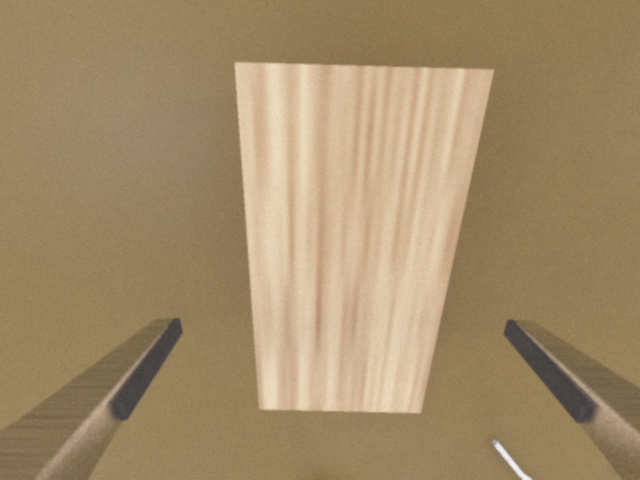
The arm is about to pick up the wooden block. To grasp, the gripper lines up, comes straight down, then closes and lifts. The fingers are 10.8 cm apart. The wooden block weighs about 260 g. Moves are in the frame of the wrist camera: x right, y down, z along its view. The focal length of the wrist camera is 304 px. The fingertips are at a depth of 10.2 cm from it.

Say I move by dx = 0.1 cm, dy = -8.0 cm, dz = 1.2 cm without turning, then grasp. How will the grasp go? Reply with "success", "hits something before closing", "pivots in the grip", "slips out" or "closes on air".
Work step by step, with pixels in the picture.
Open fingertips: (200, 103) and (488, 103)
Their height above the table: 1.7 cm
Way in: clear.
The fingers overlap it by 3.9 cm from their tips.
Width at the pads: 6.3 cm
Once gripped, the pads press on it head-on.
Weight: about 260 g
Center of mass: (343, 244), 5.2 cm horizontally from the middle of where it's gripped
The pads can hold that.
Answer: success

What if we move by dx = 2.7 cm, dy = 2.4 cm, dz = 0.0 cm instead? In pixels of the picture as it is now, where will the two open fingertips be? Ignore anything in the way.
(261, 396) and (583, 398)

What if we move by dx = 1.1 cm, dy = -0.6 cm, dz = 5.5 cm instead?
(251, 283) and (460, 283)

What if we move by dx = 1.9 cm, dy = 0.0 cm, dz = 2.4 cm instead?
(253, 308) and (515, 310)

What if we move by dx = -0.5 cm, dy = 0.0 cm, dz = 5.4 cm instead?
(221, 295) and (431, 296)

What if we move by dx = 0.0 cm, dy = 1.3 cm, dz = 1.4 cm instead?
(199, 349) and (483, 350)

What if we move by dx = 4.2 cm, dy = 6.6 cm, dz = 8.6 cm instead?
(312, 392) and (487, 393)

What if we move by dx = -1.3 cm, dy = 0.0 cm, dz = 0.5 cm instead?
(152, 319) and (458, 321)
